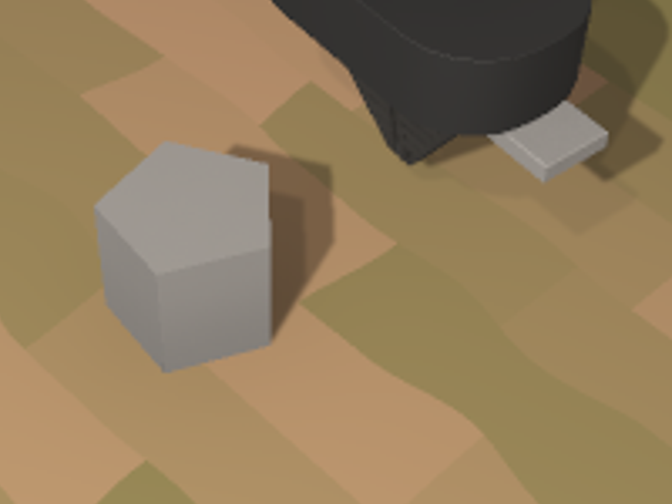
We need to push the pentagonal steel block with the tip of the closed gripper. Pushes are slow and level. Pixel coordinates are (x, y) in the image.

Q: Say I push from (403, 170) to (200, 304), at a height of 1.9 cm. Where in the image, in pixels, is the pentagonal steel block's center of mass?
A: (193, 256)

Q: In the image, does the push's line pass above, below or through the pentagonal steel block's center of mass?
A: Below it

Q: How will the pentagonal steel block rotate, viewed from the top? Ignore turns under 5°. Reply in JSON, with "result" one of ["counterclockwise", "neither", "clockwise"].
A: {"result": "clockwise"}
